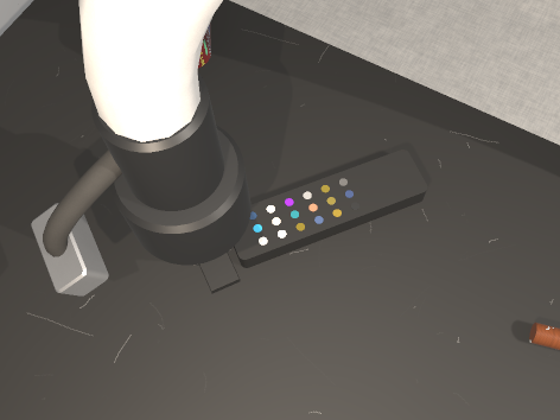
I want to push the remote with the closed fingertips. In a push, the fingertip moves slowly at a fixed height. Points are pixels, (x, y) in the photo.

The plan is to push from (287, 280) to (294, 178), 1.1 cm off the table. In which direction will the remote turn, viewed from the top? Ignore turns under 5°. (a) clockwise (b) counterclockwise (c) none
a

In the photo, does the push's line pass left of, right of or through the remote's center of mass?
Left of it

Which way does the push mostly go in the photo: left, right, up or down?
up
